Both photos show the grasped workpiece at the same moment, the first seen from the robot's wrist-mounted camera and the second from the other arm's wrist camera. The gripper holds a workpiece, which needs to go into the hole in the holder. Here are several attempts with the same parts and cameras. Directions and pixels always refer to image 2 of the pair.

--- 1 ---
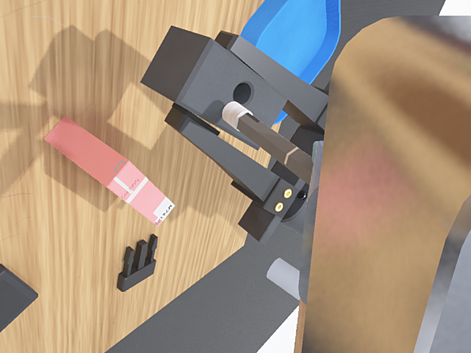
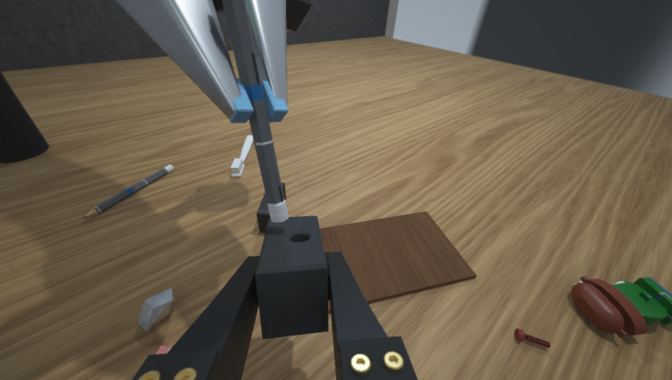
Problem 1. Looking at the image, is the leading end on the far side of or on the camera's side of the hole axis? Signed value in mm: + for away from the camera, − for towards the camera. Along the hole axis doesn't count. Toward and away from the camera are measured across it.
7

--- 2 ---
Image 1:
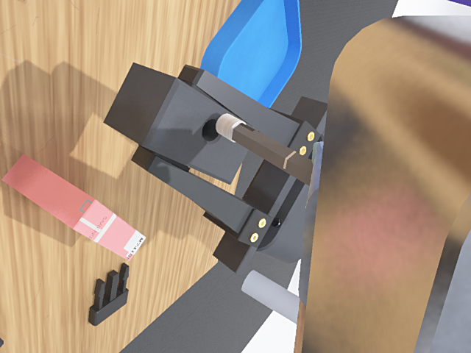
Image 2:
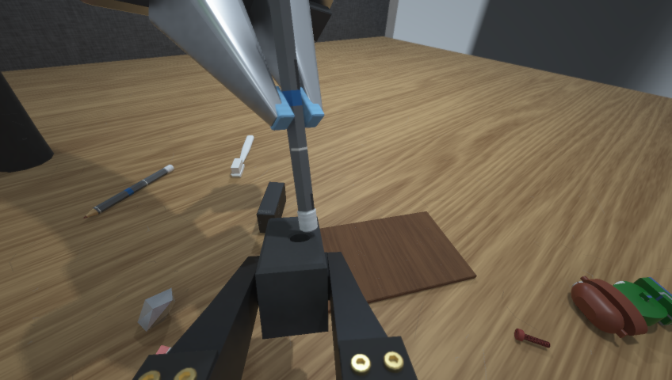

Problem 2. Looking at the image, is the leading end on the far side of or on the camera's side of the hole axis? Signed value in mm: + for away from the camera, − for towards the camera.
0
